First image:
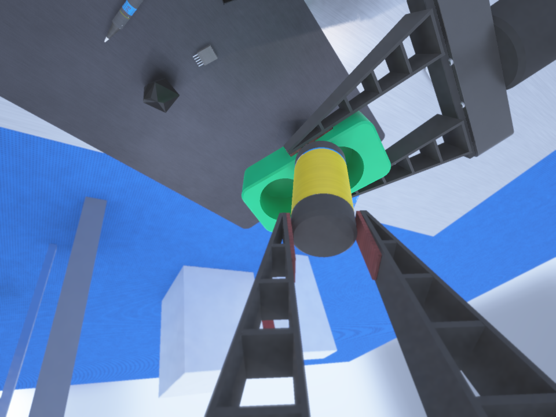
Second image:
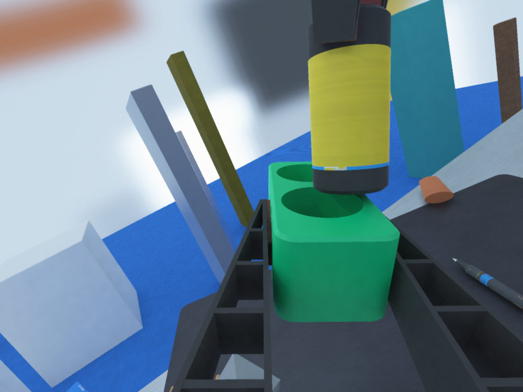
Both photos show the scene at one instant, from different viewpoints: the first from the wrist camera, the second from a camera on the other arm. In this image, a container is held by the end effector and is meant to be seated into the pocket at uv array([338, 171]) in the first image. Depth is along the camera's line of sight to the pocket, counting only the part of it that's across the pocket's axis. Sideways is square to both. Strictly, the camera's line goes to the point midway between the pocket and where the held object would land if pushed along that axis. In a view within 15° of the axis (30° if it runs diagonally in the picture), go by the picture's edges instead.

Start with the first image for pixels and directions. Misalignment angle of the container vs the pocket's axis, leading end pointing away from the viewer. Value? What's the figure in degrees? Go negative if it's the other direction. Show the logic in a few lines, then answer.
Leading end at [319, 161]
50 mm back along its center line: [321, 207]
If it were straight, that would be at [333, 197]
The difference has a component of 5.9 px away from the viewer
At about 1.49 px/mm, that's 5.9 / 1.49 = 4.0 mm
Its rear end leans asin(4.0 / 50) = 5° that way, so its leading end points toward the viewer
Answer: -5
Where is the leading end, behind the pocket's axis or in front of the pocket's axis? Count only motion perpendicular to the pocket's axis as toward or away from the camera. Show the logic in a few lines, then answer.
The first image: leading end at [319, 161], pocket at [338, 171]
The second image: leading end at [349, 188], pocket at [321, 200]
Let g be the gap along the axis, d the offset away from the first image's camera, and s the offset to the right in the first image
s ≈ -9.0 mm
In the first image it looks -11.4 mm out along the axis: 0.47 g + 0.88 d + 0.04 s = -11.4
In the second image it looks 6.8 mm out along the axis: 0.93 g - 0.05 d - 0.37 s = 6.8
Solving: g = 3.0 mm, d = -14.1 mm
Answer: in front
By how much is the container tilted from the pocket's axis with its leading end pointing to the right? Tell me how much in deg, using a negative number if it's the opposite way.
10
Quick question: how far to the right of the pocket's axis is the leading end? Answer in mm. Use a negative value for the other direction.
-9.0
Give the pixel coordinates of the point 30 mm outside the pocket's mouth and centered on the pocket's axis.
[347, 191]
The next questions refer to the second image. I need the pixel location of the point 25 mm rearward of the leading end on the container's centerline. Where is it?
[348, 135]
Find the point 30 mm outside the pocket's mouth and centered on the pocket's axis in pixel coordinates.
[325, 135]
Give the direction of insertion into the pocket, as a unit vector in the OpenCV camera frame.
[0.02, 0.93, 0.37]
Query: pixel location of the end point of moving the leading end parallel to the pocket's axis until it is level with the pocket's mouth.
[348, 194]
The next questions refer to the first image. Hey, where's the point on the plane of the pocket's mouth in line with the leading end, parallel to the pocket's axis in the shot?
[319, 160]
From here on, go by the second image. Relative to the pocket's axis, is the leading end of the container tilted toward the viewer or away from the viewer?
toward
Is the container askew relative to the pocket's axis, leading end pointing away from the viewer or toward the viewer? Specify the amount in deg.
9° toward
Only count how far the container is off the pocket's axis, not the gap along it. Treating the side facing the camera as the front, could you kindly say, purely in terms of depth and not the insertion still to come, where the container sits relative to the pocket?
Behind it
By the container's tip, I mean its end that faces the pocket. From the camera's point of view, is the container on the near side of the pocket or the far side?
The far side.
